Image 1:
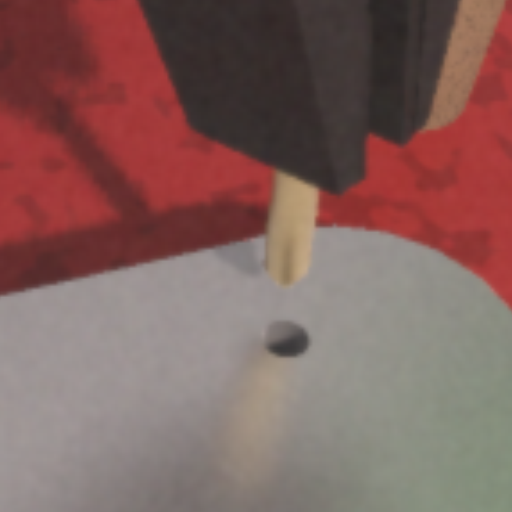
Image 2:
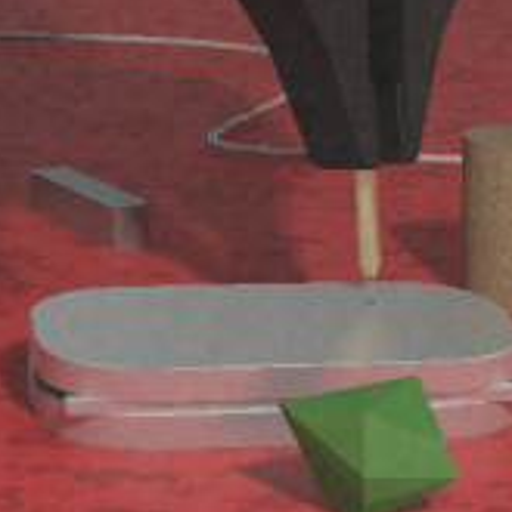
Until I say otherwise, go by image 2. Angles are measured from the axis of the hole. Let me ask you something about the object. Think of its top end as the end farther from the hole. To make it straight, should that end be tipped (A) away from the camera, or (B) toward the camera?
A

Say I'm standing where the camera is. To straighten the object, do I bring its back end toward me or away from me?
Away

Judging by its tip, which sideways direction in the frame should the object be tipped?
Left

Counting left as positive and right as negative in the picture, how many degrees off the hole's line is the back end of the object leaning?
5.1°

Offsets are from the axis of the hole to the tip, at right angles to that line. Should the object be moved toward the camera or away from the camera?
toward the camera

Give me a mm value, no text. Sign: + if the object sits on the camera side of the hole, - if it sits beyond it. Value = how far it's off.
-4.4
